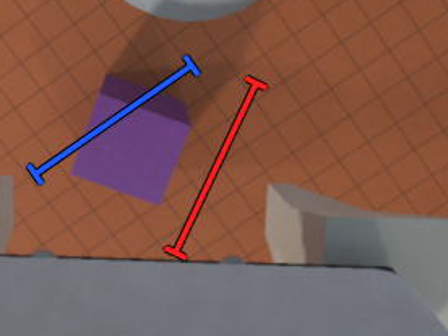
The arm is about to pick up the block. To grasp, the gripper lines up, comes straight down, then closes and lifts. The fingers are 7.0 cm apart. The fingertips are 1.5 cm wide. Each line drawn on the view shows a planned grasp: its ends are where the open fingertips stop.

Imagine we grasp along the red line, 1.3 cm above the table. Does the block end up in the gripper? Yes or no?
No
